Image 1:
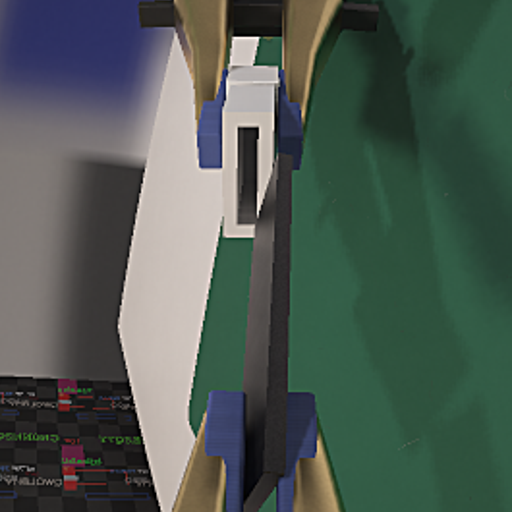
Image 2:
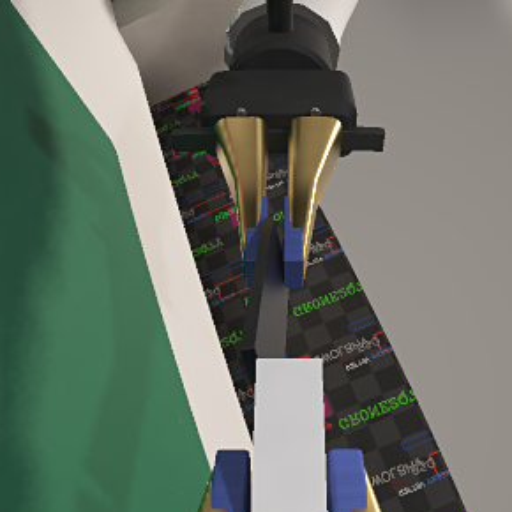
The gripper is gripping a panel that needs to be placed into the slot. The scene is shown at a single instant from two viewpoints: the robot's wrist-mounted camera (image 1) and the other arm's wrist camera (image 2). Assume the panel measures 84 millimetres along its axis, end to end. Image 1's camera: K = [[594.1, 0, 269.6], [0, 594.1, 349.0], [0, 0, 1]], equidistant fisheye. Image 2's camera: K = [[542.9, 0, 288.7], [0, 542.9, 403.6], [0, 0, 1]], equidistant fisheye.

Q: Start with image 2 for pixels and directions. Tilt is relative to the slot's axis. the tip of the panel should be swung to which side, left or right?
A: right
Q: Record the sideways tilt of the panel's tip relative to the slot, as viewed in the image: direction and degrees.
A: Left, 2.1°
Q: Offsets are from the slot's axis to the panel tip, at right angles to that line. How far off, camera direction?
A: 2.7 mm too far from the camera.
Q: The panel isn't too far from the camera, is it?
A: Yes, it is.
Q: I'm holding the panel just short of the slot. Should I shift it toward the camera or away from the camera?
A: I should shift it toward the camera.
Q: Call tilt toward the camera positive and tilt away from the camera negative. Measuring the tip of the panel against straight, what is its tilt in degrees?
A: +18.8°
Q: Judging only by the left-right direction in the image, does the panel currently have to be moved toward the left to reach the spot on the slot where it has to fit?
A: No
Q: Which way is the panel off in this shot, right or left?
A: It's off to the left.
